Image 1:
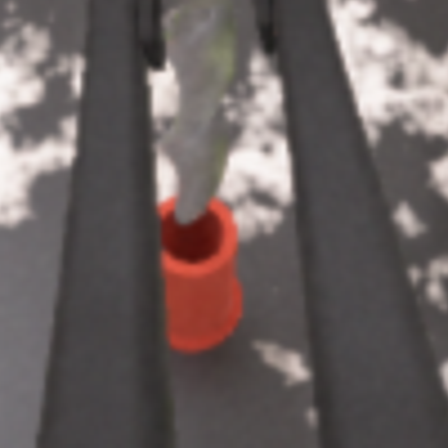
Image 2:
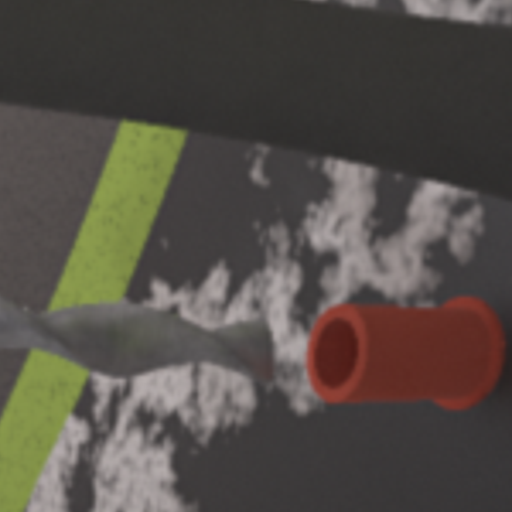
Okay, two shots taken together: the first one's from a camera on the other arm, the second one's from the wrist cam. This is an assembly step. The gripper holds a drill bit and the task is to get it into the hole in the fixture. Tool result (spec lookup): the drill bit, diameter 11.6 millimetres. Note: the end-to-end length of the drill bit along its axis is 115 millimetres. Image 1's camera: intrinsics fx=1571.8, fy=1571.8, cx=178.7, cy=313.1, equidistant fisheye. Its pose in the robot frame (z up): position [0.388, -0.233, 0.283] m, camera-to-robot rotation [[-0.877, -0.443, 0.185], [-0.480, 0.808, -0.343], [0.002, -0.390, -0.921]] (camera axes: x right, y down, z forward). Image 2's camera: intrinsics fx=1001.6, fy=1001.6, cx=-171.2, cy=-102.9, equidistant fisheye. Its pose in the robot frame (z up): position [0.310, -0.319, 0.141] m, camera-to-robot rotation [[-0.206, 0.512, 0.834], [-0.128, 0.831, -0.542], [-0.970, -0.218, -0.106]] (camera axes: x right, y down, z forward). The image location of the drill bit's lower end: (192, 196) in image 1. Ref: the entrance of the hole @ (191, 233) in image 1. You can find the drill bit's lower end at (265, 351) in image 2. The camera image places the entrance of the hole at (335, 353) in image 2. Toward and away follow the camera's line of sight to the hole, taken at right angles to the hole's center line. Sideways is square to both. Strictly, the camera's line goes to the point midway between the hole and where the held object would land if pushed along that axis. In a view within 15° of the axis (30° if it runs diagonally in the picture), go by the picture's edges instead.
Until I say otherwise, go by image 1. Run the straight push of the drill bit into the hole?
Yes. It's lined up and straight, so guide it straight in.

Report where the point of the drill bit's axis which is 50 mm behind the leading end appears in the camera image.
(198, 32)

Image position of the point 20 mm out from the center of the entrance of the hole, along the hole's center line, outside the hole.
(192, 181)

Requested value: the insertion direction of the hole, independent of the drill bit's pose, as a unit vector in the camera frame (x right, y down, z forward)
[0.00, 0.39, 0.92]

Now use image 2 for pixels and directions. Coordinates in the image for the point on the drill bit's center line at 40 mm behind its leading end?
(34, 331)

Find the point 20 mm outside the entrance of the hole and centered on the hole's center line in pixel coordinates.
(237, 349)

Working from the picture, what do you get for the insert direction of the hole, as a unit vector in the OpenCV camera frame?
[0.97, 0.22, 0.11]

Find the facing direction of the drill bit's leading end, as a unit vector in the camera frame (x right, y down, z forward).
[0.97, 0.23, 0.10]

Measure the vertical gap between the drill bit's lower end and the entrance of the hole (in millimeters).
14.6 mm

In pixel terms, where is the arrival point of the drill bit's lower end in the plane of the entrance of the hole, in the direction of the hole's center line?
(335, 353)

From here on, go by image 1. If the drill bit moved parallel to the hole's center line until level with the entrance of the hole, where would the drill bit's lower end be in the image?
(191, 233)
